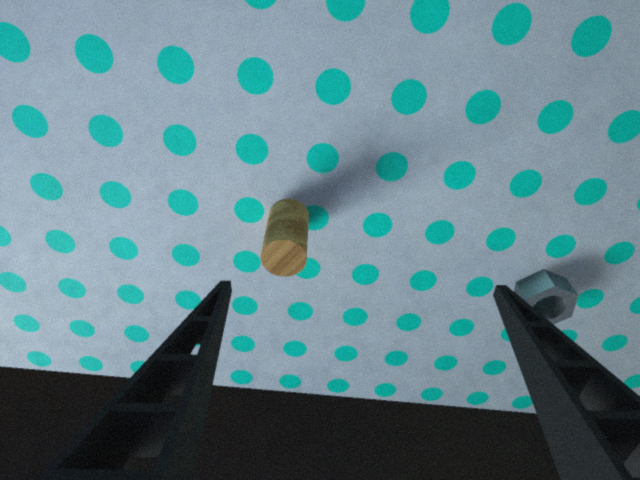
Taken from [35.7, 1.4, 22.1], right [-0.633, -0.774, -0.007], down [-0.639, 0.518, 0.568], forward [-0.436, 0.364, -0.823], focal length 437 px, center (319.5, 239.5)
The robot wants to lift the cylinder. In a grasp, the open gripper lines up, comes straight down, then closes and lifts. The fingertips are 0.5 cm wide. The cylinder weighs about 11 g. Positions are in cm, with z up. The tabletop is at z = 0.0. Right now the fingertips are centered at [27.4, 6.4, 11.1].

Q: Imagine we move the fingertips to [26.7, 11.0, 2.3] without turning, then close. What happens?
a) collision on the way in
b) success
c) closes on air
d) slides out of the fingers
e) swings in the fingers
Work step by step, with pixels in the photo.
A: Open fingertips: [209, 228] and [370, 231]
Their height above the table: 2.3 cm
Way in: clear.
The fingers overlap it by 1.8 cm from their tips.
Width at the pads: 2.3 cm
Once gripped, the pads press on it about 10° from head-on.
Weight: about 11 g
Center of mass: [286, 235], 0.6 cm horizontally from the middle of where it's gripped
The pads can hold that.
Answer: b

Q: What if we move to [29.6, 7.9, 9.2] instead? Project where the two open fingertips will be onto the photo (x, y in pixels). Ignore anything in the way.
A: [167, 233] and [410, 238]

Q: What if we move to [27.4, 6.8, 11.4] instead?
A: [222, 297] and [487, 301]

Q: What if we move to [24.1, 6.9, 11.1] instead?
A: [287, 345] and [523, 349]
